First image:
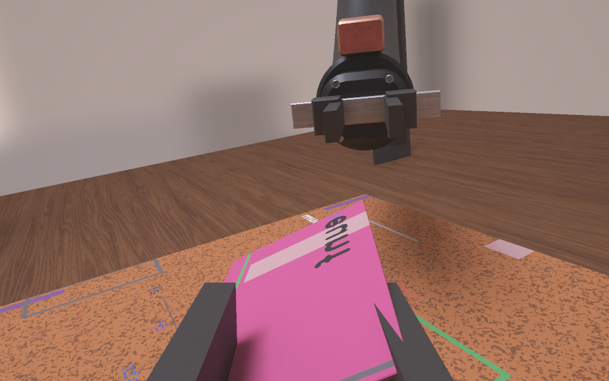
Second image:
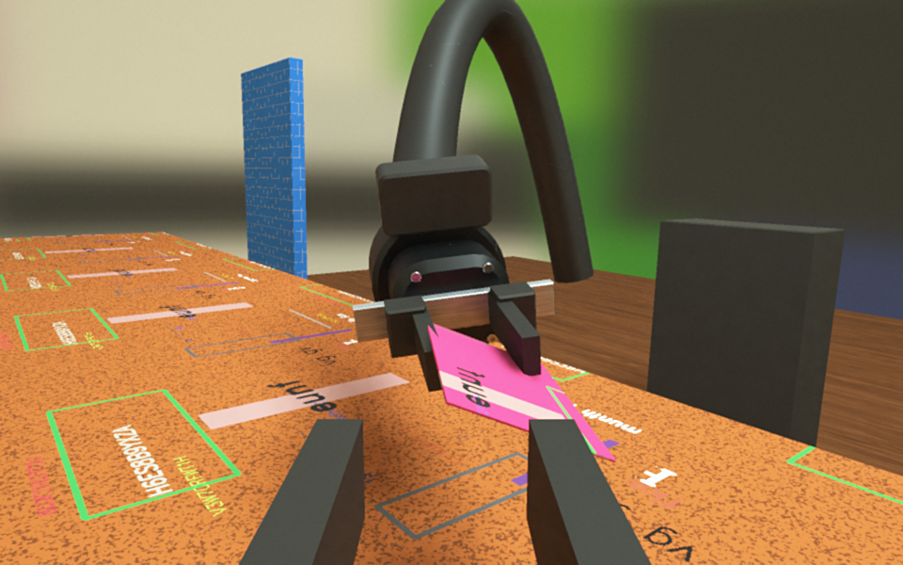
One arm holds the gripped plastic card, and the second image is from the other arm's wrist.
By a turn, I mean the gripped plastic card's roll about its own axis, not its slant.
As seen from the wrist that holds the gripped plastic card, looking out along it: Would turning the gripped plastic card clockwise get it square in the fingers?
Yes
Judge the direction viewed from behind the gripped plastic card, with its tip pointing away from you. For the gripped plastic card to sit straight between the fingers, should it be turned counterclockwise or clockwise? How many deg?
28 deg clockwise
